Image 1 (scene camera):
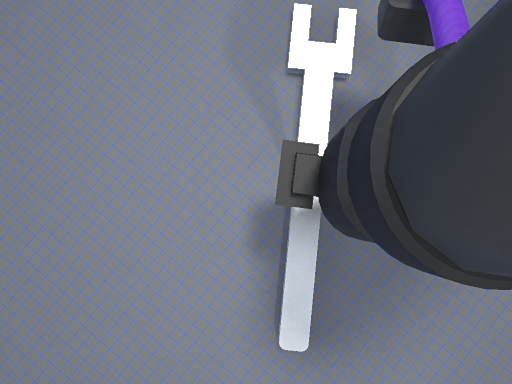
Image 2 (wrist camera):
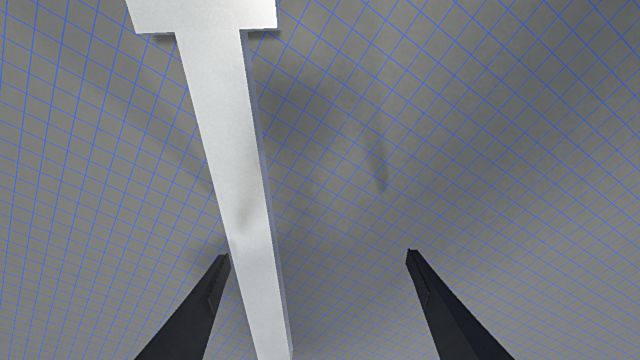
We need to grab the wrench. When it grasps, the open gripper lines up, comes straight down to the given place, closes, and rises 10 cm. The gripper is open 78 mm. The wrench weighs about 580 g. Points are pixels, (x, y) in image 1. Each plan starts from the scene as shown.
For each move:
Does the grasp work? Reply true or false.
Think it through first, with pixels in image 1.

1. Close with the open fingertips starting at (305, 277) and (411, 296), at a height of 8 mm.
Way in: a finger hits the wrench at (307, 272).
Answer: false

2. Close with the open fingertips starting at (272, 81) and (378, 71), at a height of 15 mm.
Way in: clear.
Between the pads: nothing. They close 3 mm short of it.
Answer: false

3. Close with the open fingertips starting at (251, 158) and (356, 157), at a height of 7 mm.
Way in: clear.
The fingers overlap it by 6 mm from their tips.
Width at the pads: 21 mm
Once gripped, the pads press on it about 5° from head-on.
Weight: about 580 g
Center of mass: (310, 160), 2 mm horizontally from the middle of where it's gripped
The pads can hold that.
Answer: true

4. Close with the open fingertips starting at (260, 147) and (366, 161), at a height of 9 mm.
Way in: clear.
The fingers overlap it by 3 mm from their tips.
Width at the pads: 20 mm
Once gripped, the pads press on it head-on.
Weight: about 580 g
Center of mass: (310, 160), 4 mm horizontally from the middle of where it's gripped
The pads can hold that.
Answer: true

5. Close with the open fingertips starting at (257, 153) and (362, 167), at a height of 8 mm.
Way in: clear.
The fingers overlap it by 5 mm from their tips.
Width at the pads: 20 mm
Once gripped, the pads press on it head-on.
Weight: about 580 g
Center of mass: (310, 160), 1 mm horizontally from the middle of where it's gripped
The pads can hold that.
Answer: true
